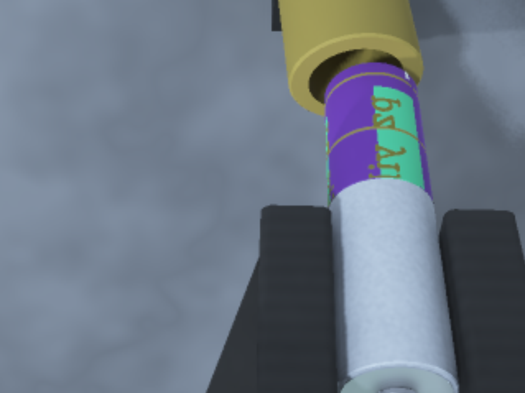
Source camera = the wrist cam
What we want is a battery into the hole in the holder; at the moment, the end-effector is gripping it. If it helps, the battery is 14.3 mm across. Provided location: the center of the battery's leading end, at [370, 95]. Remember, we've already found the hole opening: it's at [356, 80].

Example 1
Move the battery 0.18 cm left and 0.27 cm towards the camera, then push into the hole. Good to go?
Not yet. Tilt the battery's back end 3.9 deg right and 10.6 deg away from the camera, pivoting on its leading end. Then make that move, and slide it straight in.
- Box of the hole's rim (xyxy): [308, 48, 404, 108]
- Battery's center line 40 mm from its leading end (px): [389, 320]
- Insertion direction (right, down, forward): [-0.08, -0.83, 0.56]
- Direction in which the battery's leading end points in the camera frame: [0.02, -0.72, 0.69]
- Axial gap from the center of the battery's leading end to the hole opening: 0.14 cm
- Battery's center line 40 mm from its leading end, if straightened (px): [416, 343]
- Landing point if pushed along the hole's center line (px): [369, 88]
